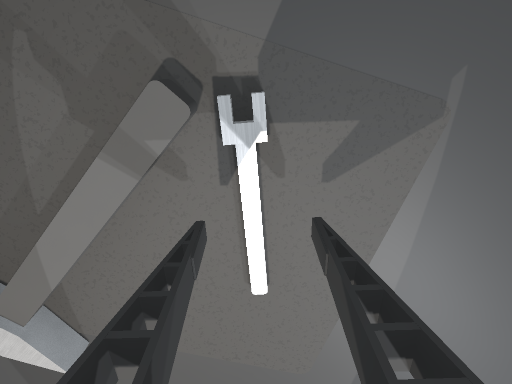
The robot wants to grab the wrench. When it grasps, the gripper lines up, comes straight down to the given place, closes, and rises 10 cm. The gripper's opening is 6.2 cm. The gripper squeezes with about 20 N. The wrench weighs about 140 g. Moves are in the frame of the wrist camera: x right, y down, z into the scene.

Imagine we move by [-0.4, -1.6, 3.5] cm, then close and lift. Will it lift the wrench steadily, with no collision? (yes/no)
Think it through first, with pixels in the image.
Open fingertips: [209, 200] and [295, 198]
Their height above the table: 0.5 cm
Way in: clear.
The fingers overlap it by 0.3 cm from their tips.
Width at the pads: 1.2 cm
Once gripped, the pads press on it head-on.
Weight: about 140 g
Center of mass: [251, 198], 0.1 cm horizontally from the middle of where it's gripped
The pads can hold that.
Answer: yes

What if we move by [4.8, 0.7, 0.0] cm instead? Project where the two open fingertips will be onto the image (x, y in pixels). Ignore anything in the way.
[287, 242] and [393, 239]

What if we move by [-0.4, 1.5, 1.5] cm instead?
[203, 250] and [300, 247]

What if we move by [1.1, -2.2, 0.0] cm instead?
[225, 193] and [330, 189]

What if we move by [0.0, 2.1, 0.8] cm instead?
[208, 263] and [309, 260]
